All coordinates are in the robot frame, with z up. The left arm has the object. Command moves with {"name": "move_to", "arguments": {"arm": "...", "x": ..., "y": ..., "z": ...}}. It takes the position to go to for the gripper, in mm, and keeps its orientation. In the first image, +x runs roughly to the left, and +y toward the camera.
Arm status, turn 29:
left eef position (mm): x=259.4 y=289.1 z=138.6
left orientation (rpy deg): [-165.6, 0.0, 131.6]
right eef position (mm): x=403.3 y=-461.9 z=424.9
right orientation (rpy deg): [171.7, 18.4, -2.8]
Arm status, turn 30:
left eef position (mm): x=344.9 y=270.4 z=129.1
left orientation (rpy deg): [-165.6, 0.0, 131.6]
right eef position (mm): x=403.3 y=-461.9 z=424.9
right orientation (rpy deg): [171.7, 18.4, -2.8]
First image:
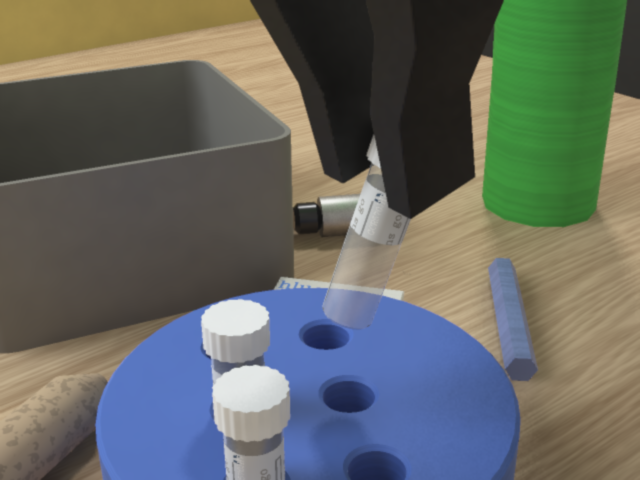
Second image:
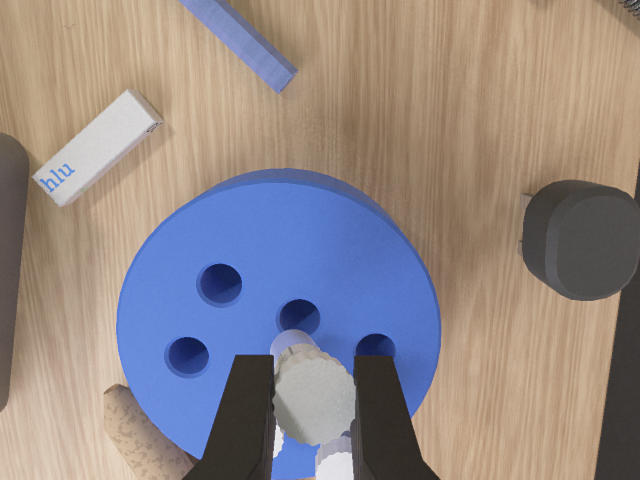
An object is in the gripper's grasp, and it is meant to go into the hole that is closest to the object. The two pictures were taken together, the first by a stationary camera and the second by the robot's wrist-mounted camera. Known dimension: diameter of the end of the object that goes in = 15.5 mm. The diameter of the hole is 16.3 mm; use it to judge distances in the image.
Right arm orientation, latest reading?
[171.7, 18.4, -2.8]
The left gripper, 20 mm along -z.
{"name": "move_to", "arguments": {"arm": "left", "x": 344.9, "y": 270.4, "z": 109.1}}
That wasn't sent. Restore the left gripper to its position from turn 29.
{"name": "move_to", "arguments": {"arm": "left", "x": 259.4, "y": 289.1, "z": 138.6}}
